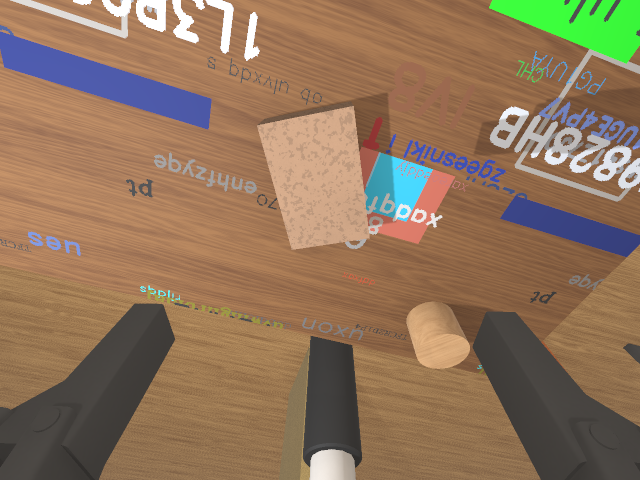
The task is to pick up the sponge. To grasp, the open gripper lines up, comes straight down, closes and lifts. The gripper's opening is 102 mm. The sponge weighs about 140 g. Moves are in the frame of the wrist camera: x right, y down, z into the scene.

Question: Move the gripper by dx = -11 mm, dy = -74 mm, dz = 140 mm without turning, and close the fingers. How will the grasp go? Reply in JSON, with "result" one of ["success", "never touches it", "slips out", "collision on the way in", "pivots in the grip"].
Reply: {"result": "success"}
